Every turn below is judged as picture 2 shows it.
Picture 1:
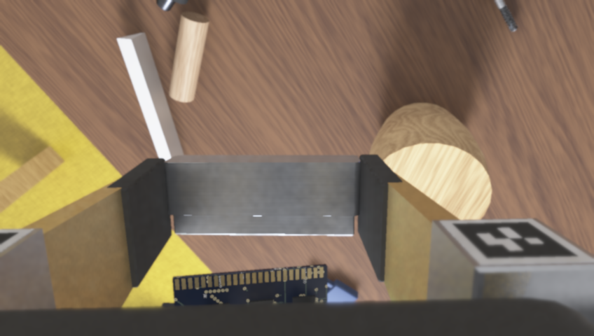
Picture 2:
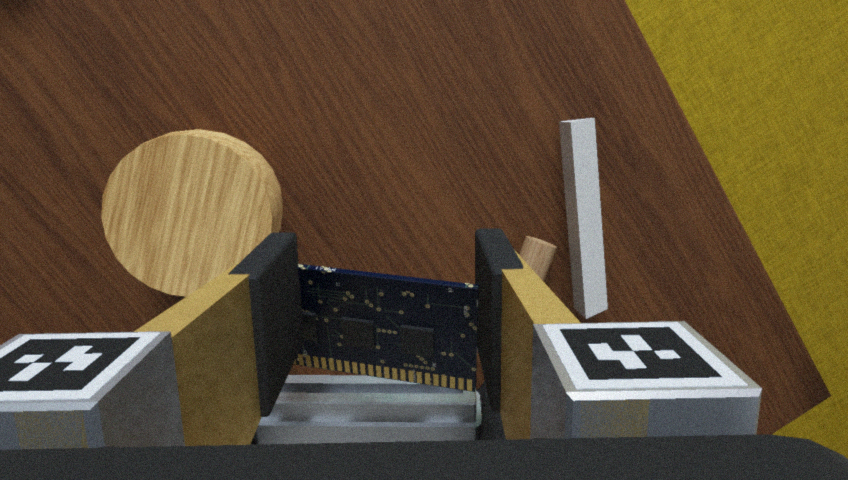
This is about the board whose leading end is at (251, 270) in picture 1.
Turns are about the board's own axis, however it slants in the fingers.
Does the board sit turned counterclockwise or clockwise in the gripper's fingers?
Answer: Clockwise
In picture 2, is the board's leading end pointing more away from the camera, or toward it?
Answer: Away
